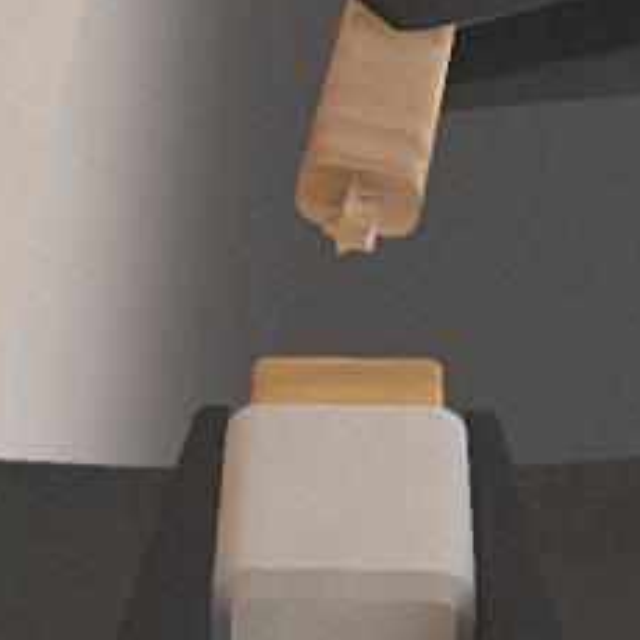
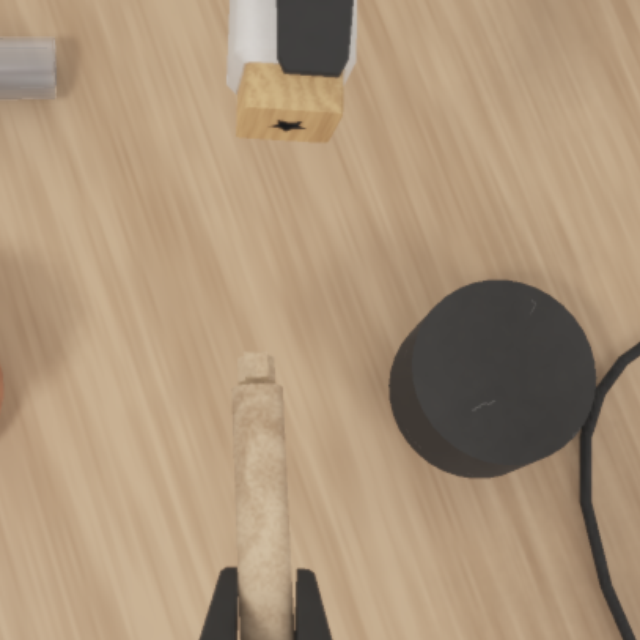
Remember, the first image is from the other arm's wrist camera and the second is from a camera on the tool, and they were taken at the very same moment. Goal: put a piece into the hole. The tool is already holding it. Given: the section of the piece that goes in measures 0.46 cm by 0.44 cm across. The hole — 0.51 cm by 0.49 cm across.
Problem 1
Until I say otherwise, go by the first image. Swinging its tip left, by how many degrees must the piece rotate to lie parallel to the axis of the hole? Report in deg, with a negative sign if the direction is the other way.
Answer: -7

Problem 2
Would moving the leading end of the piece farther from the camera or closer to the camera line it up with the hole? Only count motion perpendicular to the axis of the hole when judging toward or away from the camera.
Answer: closer

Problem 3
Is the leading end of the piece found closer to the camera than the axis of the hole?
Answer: no

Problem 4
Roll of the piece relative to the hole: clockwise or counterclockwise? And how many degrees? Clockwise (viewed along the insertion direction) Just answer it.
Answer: counterclockwise, 7°

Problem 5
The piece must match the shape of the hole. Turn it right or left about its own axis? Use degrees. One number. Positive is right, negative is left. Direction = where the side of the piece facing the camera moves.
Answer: -7

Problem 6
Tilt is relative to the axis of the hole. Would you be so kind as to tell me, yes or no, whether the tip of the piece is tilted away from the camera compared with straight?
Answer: Yes

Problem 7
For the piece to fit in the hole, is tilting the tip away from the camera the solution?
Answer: No
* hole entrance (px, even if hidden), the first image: (346, 432)
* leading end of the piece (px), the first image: (349, 234)
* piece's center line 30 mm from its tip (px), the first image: (395, 42)
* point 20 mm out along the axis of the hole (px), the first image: (349, 269)
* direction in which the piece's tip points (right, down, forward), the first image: [-0.13, 0.47, -0.87]
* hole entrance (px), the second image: (288, 125)
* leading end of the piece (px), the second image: (255, 355)
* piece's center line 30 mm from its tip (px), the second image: (266, 605)
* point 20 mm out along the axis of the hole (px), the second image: (283, 278)
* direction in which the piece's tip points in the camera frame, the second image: [-0.04, -0.94, 0.33]
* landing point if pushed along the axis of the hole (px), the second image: (263, 124)
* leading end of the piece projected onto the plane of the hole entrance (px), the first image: (345, 470)

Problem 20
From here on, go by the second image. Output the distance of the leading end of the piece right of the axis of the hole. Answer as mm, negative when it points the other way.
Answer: -3.2

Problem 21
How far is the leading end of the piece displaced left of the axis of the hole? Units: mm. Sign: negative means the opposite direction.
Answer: 3.2
